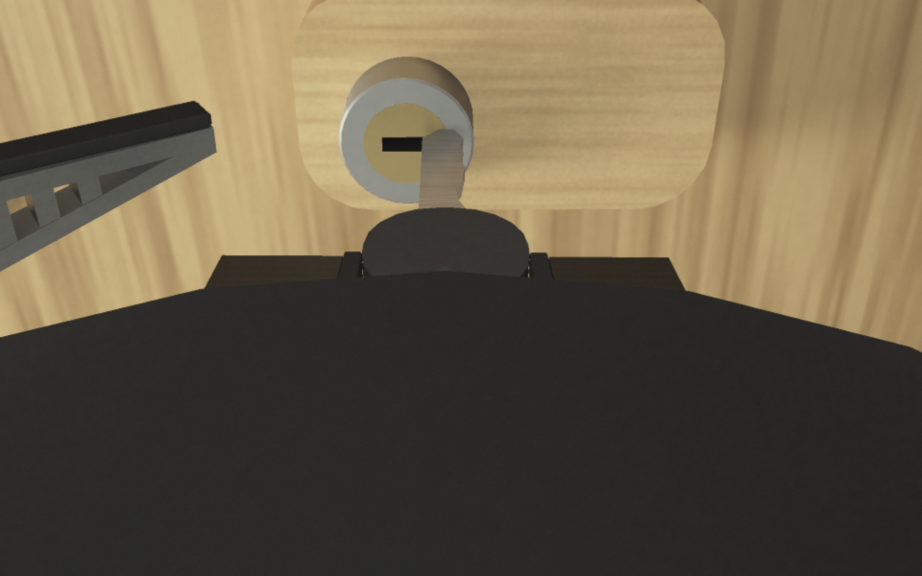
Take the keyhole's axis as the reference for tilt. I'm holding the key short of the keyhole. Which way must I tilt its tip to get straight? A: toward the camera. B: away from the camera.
B

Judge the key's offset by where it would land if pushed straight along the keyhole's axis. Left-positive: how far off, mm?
-5.9 mm

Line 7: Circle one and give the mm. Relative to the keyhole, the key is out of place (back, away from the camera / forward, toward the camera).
Forward, toward the camera, 2.0 mm

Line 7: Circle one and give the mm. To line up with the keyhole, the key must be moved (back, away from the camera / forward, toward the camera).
Back, away from the camera, 2.0 mm
